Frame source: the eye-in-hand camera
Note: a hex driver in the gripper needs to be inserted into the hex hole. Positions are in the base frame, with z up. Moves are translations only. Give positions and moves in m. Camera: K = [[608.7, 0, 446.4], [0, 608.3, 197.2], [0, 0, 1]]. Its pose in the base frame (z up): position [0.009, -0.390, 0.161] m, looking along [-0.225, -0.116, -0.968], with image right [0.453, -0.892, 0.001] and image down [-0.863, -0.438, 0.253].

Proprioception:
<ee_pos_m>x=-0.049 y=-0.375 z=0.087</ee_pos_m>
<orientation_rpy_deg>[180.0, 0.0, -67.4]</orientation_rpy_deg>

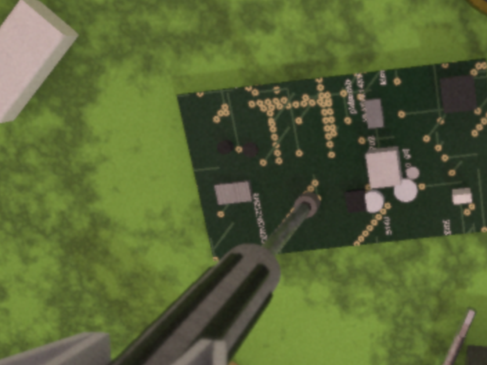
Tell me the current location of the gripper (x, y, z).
x=-0.049 y=-0.375 z=0.087
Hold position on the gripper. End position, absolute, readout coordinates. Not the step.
x=-0.049 y=-0.375 z=0.087
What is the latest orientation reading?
[180.0, 0.0, -67.4]
